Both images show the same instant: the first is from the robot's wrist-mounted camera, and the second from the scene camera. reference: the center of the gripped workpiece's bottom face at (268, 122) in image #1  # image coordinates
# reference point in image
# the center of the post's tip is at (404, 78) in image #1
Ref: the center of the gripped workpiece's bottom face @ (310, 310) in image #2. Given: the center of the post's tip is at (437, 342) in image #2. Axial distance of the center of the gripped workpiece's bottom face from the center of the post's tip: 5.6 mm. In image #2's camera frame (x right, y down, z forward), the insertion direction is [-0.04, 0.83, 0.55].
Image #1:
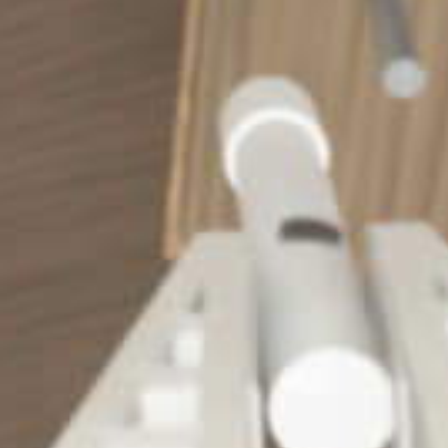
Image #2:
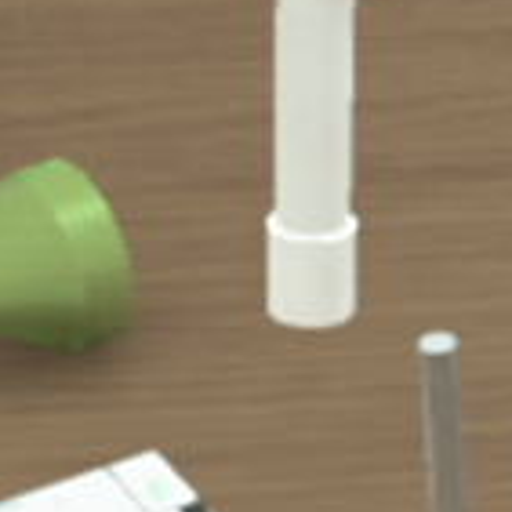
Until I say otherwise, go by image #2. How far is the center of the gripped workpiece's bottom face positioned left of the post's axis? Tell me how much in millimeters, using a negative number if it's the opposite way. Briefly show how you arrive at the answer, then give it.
Leading end at (310, 310), post at (437, 342)
Gap along the axis ≈ 5.6 mm
Pushed straight on, it lands at (313, 343)
Its miss has a component of 123.7 px left
Scale that way ≈ 7.17 px/mm
Offset = 123.7 / 7.17 = 17.3 mm
Answer: 17.3
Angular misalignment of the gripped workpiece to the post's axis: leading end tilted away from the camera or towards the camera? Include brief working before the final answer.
If it were straight, the gripped workpiece would be seen about 58° from end-on
It's seen about 64° from end-on
Its rear end leans 64 - 58 = 6° away from the camera, so its leading end points towards the camera
Answer: towards
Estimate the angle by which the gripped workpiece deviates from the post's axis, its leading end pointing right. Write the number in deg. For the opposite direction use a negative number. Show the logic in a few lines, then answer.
Leading end at (310, 310)
30 mm back along its center line: (313, 113)
If it were straight, that would be at (293, 123)
The difference has a component of 20.2 px right
At about 7.49 px/mm, that's 20.2 / 7.49 = 2.7 mm
Its rear end leans asin(2.7 / 30) = 5° that way, so its leading end points left
Answer: -5
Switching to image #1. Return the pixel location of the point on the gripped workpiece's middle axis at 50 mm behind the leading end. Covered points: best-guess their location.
(306, 291)
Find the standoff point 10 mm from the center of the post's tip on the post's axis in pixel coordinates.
(412, 113)
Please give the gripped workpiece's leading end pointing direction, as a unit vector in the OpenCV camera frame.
[-0.01, -0.19, 0.98]
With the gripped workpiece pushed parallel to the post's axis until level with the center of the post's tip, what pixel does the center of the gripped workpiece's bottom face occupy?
(267, 102)
